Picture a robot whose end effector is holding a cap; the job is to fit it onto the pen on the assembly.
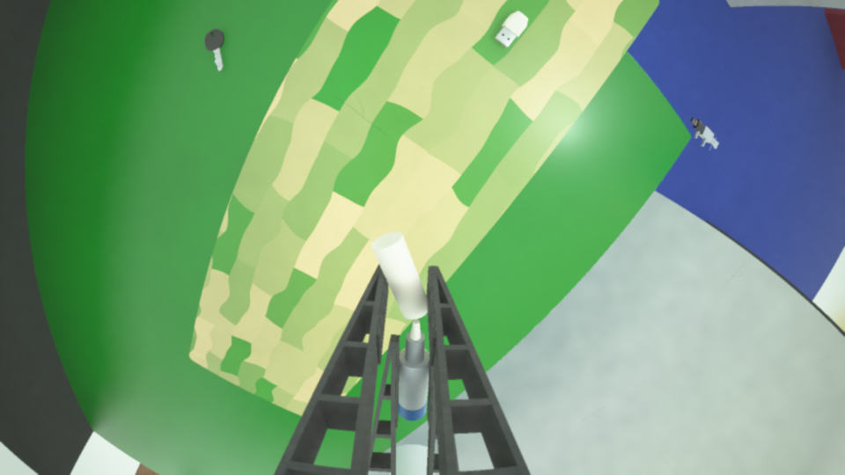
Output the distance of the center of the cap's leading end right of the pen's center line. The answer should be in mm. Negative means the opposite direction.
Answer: -0.1
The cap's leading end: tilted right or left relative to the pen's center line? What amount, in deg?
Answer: 21° right
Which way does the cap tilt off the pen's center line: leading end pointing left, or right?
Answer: right
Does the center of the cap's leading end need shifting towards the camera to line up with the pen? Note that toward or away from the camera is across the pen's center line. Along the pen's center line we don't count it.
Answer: yes
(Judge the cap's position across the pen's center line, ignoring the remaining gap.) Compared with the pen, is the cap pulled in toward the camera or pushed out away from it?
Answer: Pushed out
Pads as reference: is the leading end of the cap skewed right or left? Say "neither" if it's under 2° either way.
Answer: right
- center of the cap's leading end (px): (416, 310)
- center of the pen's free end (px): (416, 321)
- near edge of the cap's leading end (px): (416, 319)
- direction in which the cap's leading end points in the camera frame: [0.31, 0.85, 0.43]
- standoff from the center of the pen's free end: 4.1 mm
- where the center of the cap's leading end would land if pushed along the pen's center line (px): (416, 318)
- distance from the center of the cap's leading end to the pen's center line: 2.0 mm
